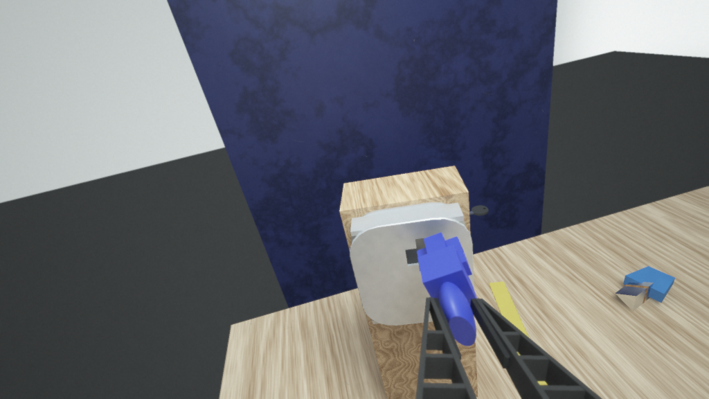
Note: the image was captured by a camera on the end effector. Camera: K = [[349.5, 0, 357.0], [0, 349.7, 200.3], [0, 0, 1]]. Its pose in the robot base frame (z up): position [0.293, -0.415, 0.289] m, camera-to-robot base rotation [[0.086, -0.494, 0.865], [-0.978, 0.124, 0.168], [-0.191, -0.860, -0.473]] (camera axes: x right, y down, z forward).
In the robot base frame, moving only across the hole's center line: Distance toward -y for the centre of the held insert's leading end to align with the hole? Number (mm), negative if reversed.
-5.7
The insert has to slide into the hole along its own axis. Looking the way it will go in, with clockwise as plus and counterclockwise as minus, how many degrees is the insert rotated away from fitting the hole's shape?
-15.8°
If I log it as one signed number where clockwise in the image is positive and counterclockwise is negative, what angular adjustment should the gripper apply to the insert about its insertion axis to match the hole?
15.8°
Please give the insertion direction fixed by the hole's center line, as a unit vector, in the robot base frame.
[1.00, 0.05, 0.00]
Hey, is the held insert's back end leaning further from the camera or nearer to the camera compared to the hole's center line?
Further
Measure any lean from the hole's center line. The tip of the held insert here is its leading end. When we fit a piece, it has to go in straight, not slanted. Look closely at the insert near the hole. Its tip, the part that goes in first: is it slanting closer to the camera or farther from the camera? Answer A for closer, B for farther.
A
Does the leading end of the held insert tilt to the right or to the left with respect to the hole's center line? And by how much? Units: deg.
0.1 degrees left
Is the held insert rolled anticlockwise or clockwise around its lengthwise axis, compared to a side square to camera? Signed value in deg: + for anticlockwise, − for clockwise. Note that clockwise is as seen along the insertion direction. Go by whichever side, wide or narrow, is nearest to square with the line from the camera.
8.1
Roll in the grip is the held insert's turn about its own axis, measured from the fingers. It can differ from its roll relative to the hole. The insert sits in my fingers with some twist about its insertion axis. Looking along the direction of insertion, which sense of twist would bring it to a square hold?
Clockwise
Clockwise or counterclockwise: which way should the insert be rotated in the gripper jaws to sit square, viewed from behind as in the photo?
Clockwise
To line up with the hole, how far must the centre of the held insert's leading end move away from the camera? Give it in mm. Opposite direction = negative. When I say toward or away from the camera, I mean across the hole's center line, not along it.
9.4
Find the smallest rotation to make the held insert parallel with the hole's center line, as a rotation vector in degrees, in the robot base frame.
[0, 4, -1]
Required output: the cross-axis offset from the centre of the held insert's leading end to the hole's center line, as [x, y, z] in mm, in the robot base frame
[-0.3, 5.7, -10.1]
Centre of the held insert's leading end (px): (439, 249)
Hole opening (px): (428, 255)
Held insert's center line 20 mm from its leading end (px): (447, 277)
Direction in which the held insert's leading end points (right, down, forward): [0.01, -0.54, 0.84]
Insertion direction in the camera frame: [0.04, -0.49, 0.87]
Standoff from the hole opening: 9.0 mm
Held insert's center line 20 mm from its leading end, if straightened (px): (446, 275)
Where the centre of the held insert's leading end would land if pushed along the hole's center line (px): (436, 239)
